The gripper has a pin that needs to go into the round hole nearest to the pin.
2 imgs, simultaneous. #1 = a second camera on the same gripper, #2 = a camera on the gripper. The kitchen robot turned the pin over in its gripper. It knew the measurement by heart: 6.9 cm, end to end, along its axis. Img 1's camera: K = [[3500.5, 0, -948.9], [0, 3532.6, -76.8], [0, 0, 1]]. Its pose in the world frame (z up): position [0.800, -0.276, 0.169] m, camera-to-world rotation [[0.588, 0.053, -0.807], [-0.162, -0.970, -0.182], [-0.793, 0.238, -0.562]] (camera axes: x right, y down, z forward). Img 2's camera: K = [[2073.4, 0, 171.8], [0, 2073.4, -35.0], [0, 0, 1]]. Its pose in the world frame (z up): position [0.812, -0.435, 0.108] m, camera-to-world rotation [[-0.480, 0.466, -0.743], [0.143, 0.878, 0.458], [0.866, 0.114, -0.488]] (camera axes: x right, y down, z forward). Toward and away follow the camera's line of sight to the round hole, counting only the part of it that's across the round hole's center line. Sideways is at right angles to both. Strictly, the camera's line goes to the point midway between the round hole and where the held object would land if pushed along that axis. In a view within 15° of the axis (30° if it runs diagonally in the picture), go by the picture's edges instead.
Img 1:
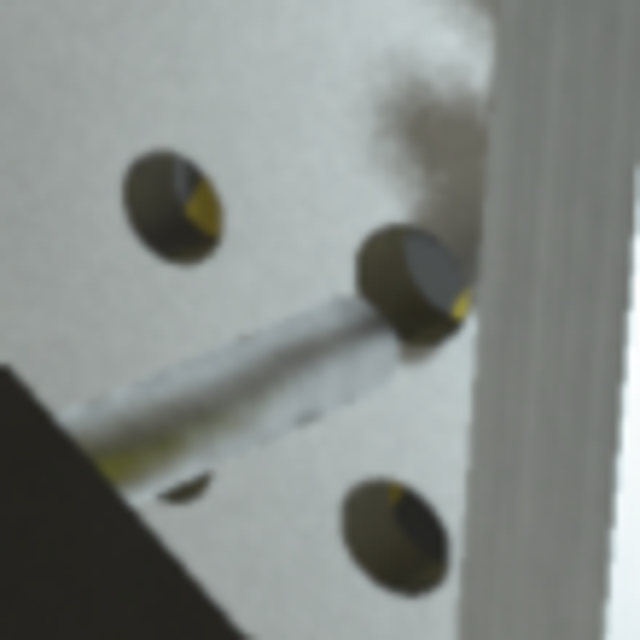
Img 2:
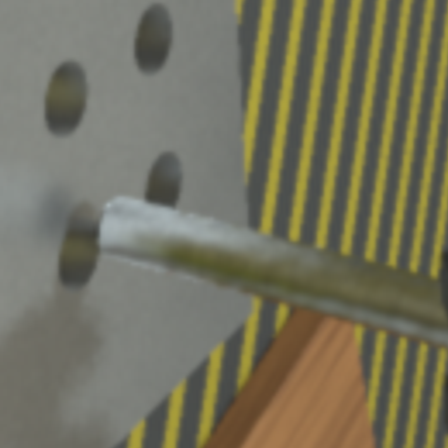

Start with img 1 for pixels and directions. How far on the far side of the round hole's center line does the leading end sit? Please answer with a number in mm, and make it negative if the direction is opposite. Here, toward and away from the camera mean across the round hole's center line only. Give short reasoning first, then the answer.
Img 1: leading end at (361, 342), round hole at (410, 285)
Img 2: leading end at (107, 224), round hole at (79, 254)
Let g be the gap along the axis, d the offset away from img 1's camera, and s the offset downward in img 1
s ≈ 1.3 mm
In img 1 it looks 3.5 mm out along the axis: 0.62 g + 0.78 d = 3.5
In img 2 it looks -2.9 mm across the axis (down is positive): -0.95 d - 0.3 s = -2.9
Solving: g = 2.3 mm, d = 2.6 mm
Final answer: +2.6

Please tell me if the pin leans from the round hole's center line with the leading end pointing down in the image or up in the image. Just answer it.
down

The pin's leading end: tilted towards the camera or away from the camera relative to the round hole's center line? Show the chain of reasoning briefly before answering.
If it were straight, the pin would be seen about 39° from end-on
It's seen about 37° from end-on
Its tail end leans 39 - 37 = 2° towards the camera, so its leading end points away from the camera
Final answer: away
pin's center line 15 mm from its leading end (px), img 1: (180, 422)
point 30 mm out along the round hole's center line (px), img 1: (30, 482)
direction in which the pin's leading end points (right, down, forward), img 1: [0.79, -0.18, 0.58]
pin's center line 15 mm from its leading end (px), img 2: (268, 267)
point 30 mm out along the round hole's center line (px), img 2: (411, 326)
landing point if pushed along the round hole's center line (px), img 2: (84, 219)
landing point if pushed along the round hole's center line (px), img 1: (387, 328)

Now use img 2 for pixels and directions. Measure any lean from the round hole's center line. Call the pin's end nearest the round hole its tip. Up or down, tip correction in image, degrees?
Down 3°

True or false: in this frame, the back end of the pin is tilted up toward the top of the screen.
False
